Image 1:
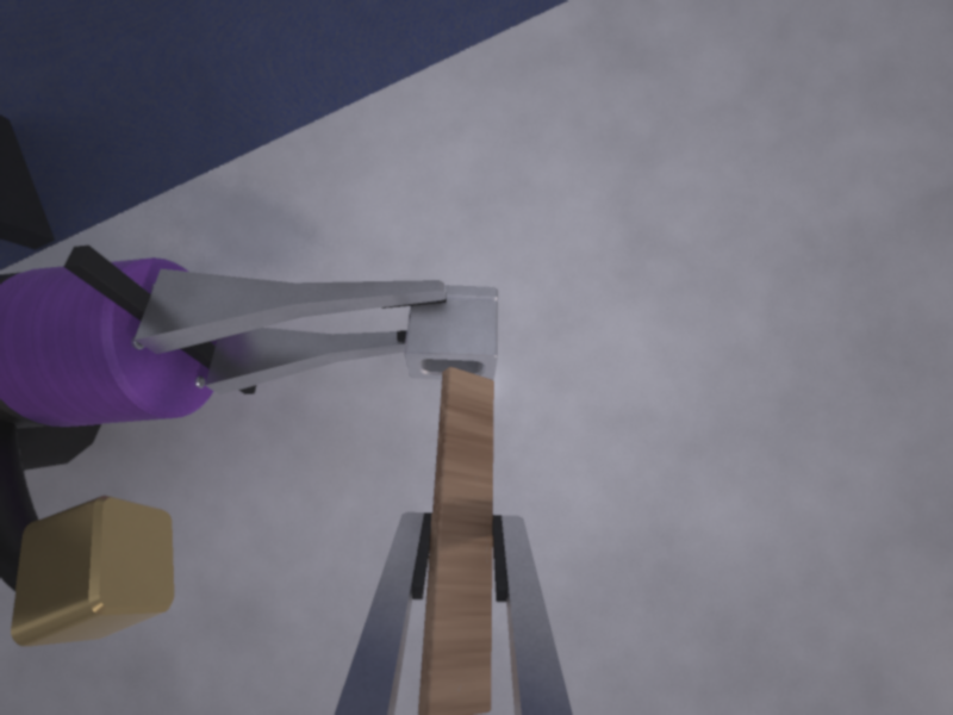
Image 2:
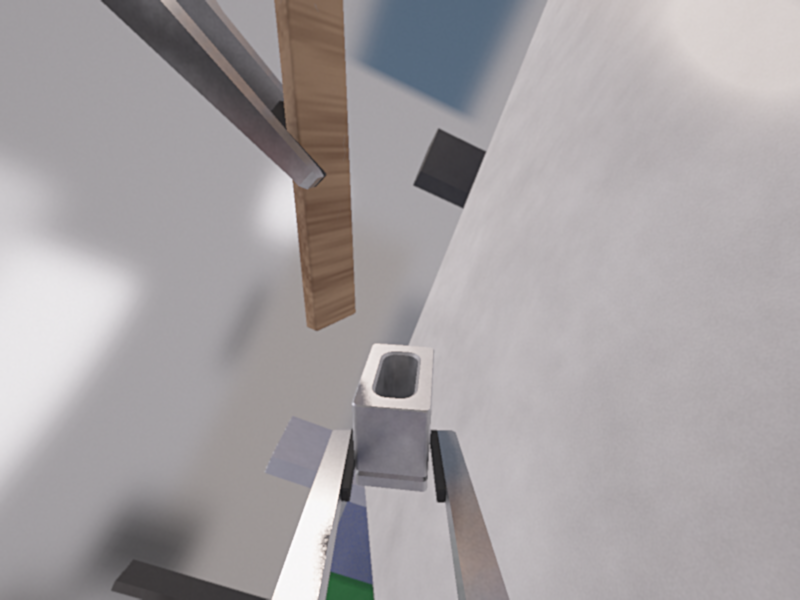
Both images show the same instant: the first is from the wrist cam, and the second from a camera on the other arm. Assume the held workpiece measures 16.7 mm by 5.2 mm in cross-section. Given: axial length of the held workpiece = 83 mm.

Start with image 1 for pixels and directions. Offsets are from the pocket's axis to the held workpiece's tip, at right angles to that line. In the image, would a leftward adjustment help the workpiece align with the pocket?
Yes
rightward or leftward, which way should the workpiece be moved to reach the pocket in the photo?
leftward
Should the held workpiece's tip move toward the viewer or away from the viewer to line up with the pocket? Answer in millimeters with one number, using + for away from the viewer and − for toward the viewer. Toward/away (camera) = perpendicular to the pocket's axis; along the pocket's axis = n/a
21
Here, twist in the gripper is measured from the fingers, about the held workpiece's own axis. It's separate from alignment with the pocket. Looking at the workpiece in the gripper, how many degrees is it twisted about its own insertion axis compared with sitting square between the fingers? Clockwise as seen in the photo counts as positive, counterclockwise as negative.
31°
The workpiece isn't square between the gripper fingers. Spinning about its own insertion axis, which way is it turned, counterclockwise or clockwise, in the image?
clockwise
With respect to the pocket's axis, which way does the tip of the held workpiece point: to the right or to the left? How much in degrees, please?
0°
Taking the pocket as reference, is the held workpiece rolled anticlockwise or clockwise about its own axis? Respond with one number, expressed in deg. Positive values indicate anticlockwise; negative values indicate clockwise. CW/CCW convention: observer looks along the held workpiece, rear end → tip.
-31
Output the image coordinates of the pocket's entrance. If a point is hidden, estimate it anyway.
(451, 368)
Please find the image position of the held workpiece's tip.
(468, 375)
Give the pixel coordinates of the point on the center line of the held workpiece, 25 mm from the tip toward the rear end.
(465, 455)
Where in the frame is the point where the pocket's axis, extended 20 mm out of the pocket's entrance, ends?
(448, 419)
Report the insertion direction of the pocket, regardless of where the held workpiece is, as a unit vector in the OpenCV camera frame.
[0.03, -0.88, 0.47]
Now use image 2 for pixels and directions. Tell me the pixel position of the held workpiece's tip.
(332, 320)
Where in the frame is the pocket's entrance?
(397, 372)
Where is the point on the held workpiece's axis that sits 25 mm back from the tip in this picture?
(326, 240)
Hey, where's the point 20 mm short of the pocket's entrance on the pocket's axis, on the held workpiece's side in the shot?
(398, 312)
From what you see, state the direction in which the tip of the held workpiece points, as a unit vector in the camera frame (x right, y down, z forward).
[-0.01, 0.92, 0.39]
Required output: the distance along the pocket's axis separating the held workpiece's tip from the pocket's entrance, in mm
13
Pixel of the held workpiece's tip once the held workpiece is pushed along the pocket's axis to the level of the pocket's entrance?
(334, 356)
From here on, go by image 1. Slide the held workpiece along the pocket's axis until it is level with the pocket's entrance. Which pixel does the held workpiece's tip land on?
(470, 339)
